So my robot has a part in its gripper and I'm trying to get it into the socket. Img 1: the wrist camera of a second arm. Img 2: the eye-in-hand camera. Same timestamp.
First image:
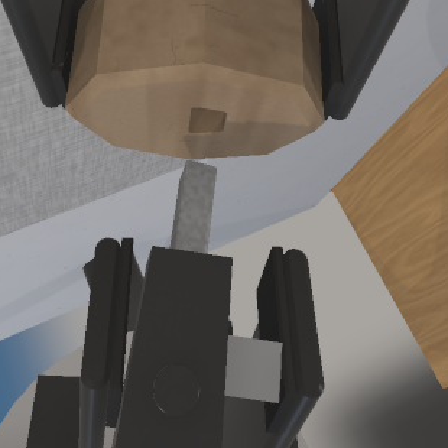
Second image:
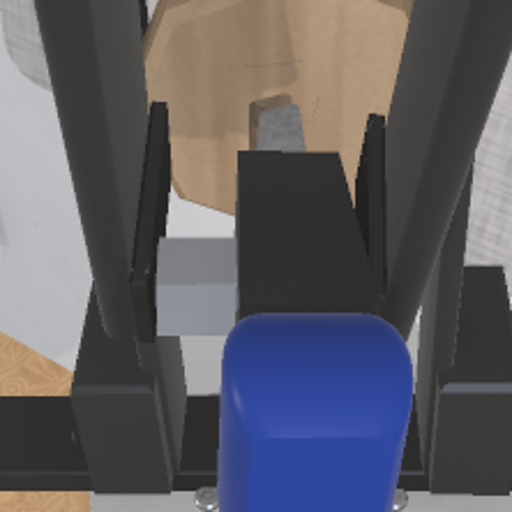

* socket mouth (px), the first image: [207, 121]
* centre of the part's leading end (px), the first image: [198, 171]
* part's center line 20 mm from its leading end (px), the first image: [180, 311]
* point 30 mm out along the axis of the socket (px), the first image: [200, 336]
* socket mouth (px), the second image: [270, 131]
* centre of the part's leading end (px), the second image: [276, 140]
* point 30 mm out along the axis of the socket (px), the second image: [263, 293]
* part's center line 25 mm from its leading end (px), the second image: [292, 280]
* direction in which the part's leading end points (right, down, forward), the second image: [-0.06, -0.61, 0.79]
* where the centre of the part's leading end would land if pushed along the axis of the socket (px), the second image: [277, 108]
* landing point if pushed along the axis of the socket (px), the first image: [199, 128]
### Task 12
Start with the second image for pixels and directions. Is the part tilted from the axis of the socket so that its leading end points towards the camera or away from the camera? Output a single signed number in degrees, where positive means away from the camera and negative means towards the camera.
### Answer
0
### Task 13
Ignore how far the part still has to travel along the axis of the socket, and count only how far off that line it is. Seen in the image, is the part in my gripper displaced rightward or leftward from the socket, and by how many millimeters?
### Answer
Rightward, 0.8 mm
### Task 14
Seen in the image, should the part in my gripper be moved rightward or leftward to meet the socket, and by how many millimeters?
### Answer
Leftward, 0.8 mm
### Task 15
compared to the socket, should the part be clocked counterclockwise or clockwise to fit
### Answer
counterclockwise
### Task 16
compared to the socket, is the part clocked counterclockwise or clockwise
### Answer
clockwise
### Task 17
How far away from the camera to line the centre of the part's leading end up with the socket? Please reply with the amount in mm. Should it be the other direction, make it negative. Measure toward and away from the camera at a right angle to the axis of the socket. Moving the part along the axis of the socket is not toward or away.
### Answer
+3.7
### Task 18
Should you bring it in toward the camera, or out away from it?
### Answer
Out away from it
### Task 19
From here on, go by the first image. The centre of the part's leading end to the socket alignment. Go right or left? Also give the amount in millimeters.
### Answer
1.1 mm right
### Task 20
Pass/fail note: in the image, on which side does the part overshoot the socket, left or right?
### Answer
Left
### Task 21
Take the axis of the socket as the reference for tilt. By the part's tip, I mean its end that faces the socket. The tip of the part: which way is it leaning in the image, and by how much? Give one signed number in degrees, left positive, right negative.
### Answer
-5°
